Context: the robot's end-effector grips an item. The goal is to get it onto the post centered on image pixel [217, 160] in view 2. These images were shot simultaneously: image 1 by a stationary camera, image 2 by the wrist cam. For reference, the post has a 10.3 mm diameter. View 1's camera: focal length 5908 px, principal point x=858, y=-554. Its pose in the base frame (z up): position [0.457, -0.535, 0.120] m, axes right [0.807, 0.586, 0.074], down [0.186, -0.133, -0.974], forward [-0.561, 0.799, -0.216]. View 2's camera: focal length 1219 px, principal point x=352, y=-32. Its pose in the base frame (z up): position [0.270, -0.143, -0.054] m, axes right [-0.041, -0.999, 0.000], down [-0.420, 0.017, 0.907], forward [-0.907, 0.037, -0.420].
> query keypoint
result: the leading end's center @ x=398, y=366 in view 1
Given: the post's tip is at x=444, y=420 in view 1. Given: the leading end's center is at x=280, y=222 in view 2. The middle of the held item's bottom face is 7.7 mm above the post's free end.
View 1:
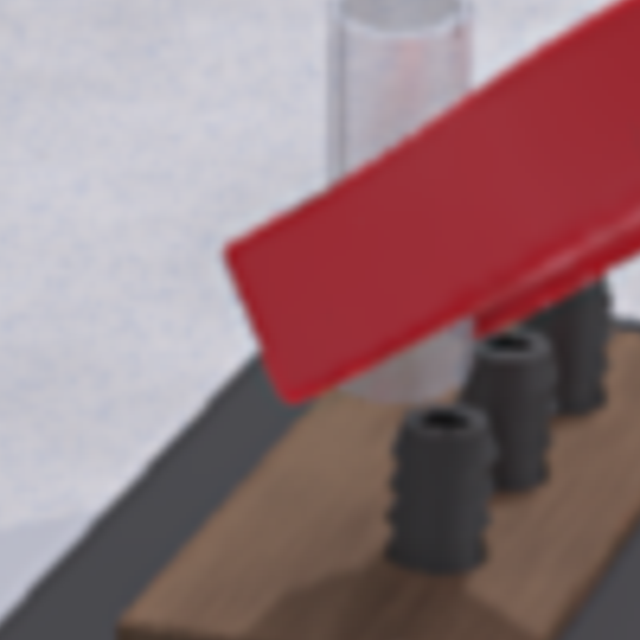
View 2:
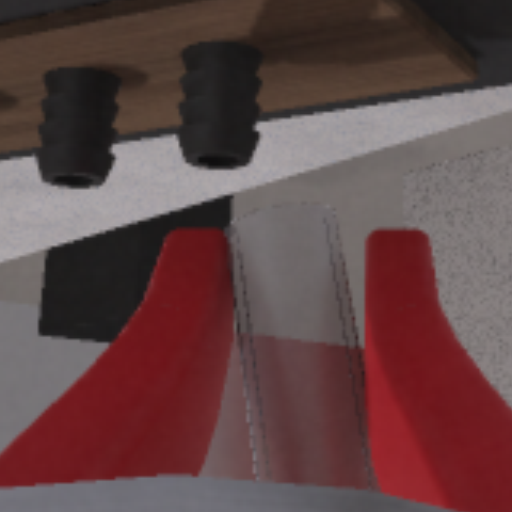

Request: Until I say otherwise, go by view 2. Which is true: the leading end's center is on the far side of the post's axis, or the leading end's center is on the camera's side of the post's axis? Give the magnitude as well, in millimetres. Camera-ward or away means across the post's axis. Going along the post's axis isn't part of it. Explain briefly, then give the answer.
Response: View 2: leading end at x=280, y=222, post at x=217, y=160
View 1: leading end at x=398, y=366, post at x=444, y=420
Let g be the gap along the axis, d the offset away from view 2's camera, and s the offset to the right in view 2
s ≈ 7.8 mm
In view 2 it looks 7.0 mm out along the axis: 0.96 g + 0.27 d - 0.01 s = 7.0
In view 1 it looks -4.7 mm across the axis (right is positive): -0.7 d - 0.72 s = -4.7
Solving: g = 7.7 mm, d = -1.3 mm
Final answer: Camera's side, 1.3 mm

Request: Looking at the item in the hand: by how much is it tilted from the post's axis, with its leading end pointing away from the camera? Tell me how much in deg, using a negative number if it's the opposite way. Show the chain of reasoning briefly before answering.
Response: If it were straight, the item would be seen about 77° from end-on
It's seen about 71° from end-on
Its back end leans 77 - 71 = 6° towards the camera, so its leading end points away from the camera
Final answer: +6

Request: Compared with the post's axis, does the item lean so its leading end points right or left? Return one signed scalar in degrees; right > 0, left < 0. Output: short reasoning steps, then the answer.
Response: Leading end at x=280, y=222
20 mm back along its center line: x=306, y=396
If it were straight, that would be at x=276, y=401
The difference has a component of 29.7 px right
At about 9.05 px/mm, that's 29.7 / 9.05 = 3.3 mm
Its back end leans asin(3.3 / 20) = 9° that way, so its leading end points left
Final answer: -9
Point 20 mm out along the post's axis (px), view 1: x=457, y=221
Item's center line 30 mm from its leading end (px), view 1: x=400, y=87
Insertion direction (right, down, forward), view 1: [-0.07, 0.97, 0.22]
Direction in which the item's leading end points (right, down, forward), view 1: [-0.04, 0.92, 0.40]
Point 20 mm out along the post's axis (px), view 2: x=209, y=331
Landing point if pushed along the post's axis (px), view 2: x=282, y=159
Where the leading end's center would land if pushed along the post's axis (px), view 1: x=393, y=443
